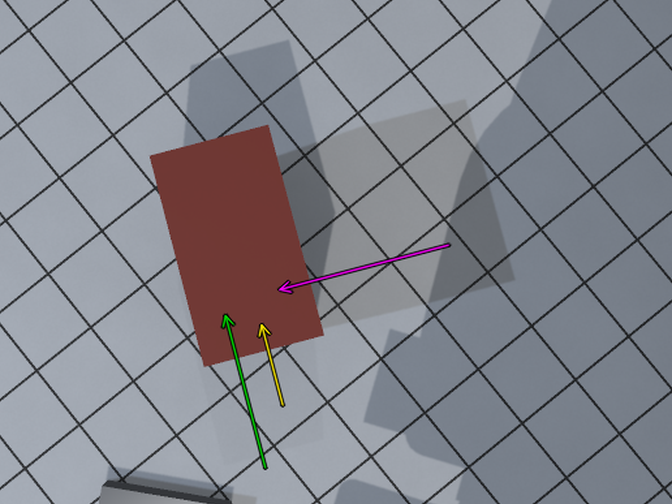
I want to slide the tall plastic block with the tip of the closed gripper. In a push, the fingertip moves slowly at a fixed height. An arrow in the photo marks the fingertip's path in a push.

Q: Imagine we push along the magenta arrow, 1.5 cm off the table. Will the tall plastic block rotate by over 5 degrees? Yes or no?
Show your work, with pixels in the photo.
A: The push goes from (448, 245) to (279, 289).
In the photo, it goes mostly left.
The center of mass is at (241, 253). Projected to the push's height, it's at (244, 256).
The push's line passes below the center of mass.
Pushing left, below the center of mass, turns it clockwise.
Answer: Yes
